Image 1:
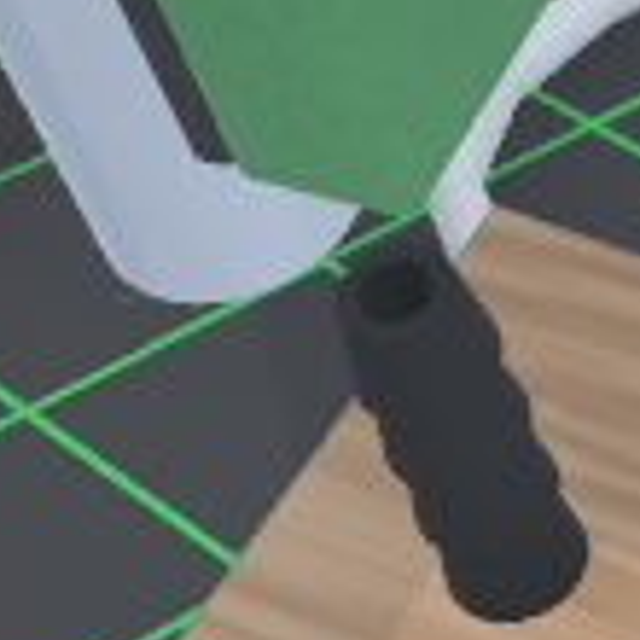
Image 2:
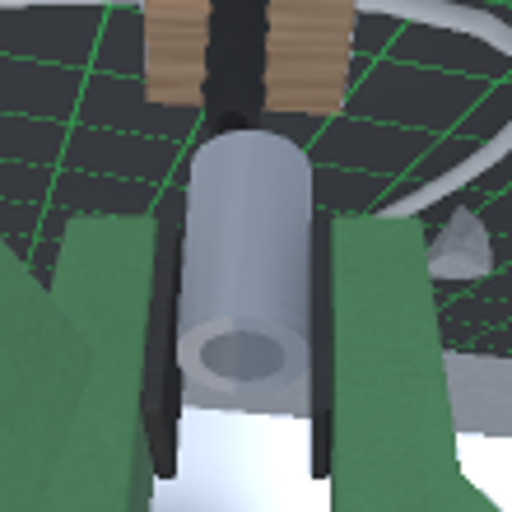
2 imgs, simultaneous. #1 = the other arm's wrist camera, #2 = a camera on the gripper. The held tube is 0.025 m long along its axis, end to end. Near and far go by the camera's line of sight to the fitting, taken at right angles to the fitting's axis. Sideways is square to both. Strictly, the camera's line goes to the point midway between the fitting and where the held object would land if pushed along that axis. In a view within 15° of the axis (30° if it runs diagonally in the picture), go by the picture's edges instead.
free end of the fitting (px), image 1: (394, 291)
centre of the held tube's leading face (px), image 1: (235, 195)
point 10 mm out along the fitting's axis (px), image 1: (338, 166)
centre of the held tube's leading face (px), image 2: (251, 171)
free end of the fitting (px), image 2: (232, 124)
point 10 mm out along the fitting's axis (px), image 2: (228, 185)
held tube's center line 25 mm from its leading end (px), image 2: (243, 356)
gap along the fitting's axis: 1.2 cm
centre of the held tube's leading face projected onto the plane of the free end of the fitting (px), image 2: (254, 98)
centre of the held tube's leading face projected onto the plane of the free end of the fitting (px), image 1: (307, 341)

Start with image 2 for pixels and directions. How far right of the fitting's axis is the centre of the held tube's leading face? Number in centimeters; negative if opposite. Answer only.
+0.3

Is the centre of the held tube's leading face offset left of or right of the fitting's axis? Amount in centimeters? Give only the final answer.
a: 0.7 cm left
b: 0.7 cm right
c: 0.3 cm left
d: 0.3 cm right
d

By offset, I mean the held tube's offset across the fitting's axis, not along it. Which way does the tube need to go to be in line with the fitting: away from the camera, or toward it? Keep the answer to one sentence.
It needs to go away from the camera.

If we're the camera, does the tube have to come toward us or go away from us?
away from us

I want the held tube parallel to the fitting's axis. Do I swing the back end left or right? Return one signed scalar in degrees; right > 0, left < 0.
0

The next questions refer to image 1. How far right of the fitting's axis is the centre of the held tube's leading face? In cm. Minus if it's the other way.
-0.5

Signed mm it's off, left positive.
5 mm
